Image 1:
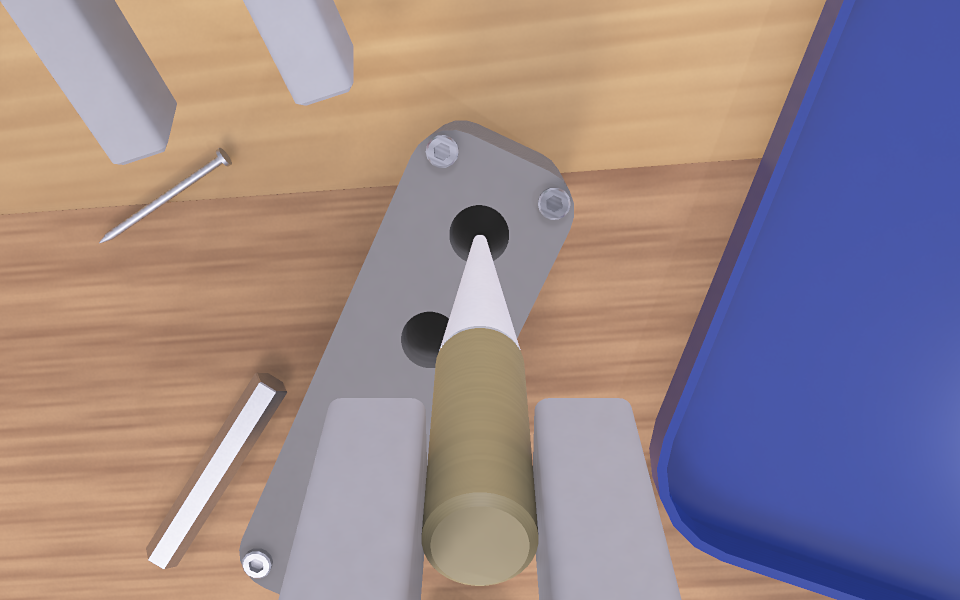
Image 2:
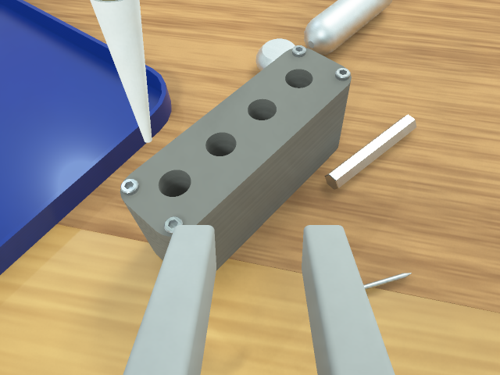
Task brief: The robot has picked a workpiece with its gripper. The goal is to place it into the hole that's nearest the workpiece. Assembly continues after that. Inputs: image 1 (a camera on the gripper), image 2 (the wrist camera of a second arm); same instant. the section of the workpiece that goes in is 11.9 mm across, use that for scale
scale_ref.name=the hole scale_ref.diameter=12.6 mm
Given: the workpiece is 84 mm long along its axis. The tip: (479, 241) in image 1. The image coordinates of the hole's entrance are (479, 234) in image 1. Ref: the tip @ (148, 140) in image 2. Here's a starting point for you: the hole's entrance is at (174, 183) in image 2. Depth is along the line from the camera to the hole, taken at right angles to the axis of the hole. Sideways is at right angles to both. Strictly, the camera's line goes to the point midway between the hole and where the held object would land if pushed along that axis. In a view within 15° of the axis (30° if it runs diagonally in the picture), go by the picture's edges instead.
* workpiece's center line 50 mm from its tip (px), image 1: (479, 381)
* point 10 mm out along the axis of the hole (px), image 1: (477, 242)
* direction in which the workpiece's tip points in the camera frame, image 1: [0.00, -0.43, 0.90]
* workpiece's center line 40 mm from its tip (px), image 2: (118, 14)
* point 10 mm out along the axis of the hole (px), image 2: (168, 167)
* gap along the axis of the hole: 29 mm
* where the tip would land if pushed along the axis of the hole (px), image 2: (168, 189)
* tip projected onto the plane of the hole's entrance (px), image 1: (483, 218)
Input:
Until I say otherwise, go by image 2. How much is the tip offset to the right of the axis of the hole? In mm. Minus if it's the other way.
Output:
-3
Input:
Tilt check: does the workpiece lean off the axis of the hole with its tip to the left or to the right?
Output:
left
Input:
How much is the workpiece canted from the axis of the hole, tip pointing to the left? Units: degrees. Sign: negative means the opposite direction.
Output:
+7
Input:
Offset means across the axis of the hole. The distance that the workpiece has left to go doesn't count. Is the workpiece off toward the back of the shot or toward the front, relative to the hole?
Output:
Toward the front
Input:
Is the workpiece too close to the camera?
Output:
Yes.
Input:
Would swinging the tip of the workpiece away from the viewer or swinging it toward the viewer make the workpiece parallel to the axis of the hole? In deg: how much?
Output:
away, 11 degrees
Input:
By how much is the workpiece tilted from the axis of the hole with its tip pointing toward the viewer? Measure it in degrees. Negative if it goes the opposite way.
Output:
+11
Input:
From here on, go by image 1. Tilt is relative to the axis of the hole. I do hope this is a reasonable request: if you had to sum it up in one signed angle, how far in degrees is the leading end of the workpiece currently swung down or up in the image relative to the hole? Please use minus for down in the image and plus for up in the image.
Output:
+13°
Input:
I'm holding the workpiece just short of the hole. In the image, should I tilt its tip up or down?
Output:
Down
